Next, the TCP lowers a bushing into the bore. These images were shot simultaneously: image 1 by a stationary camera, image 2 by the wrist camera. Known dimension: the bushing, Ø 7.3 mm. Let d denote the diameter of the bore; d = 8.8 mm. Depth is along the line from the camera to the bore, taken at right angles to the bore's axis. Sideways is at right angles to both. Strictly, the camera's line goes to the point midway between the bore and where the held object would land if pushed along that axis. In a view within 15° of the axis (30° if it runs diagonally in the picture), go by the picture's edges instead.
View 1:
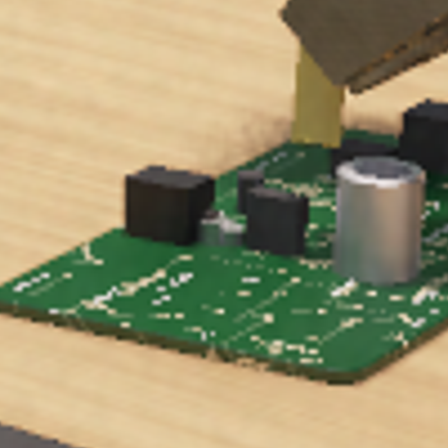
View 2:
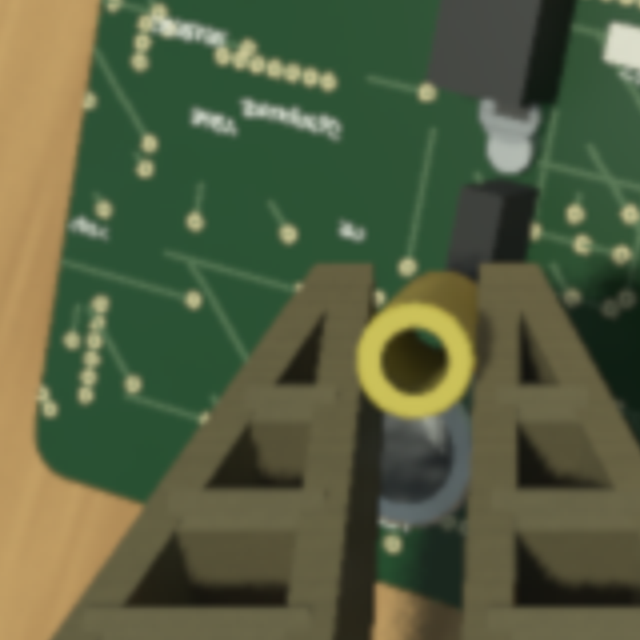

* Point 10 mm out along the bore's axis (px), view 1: (385, 102)
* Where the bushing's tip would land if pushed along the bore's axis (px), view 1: (315, 153)
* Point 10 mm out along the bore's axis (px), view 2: (347, 477)
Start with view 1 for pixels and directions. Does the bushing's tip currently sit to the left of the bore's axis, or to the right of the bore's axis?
Left
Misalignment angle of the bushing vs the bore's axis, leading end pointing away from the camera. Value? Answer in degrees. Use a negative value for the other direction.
-20.1
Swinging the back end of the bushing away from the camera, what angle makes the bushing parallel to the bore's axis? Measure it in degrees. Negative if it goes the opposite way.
-20.1
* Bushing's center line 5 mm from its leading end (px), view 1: (318, 110)
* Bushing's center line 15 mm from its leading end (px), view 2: (429, 338)
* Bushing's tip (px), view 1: (315, 144)
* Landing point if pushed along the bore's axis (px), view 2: (449, 315)
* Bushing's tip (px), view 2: (441, 318)
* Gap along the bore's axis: 1 mm
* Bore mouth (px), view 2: (402, 450)
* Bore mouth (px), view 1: (381, 169)
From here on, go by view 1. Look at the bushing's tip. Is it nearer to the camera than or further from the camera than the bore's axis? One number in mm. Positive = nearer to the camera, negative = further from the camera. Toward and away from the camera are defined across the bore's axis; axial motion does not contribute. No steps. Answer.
-6
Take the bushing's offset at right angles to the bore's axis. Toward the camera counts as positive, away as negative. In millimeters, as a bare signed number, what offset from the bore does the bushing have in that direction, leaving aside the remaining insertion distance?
-6
